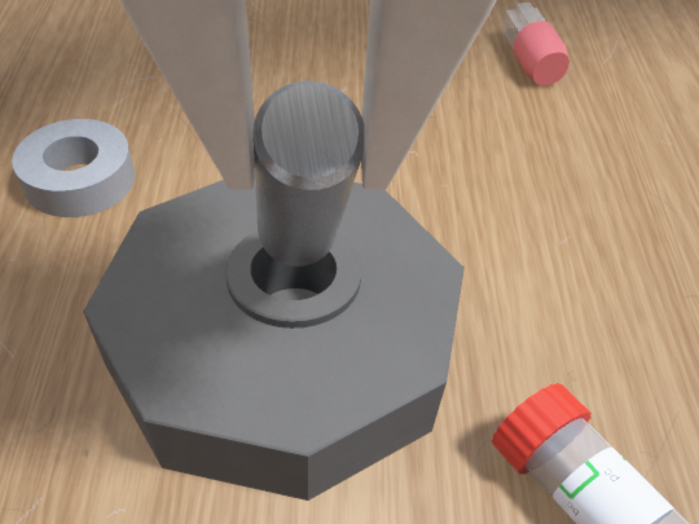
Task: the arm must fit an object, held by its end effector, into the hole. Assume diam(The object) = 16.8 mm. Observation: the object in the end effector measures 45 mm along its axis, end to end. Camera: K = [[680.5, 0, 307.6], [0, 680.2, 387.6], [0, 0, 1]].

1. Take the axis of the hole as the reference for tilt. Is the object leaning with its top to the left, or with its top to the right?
Top to the right
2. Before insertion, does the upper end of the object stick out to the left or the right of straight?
right
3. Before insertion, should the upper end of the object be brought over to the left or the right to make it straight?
left
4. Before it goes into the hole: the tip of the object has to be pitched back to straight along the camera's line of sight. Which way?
Toward the lens
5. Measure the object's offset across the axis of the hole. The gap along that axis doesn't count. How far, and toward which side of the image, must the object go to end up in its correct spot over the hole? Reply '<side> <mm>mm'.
left 0.9mm
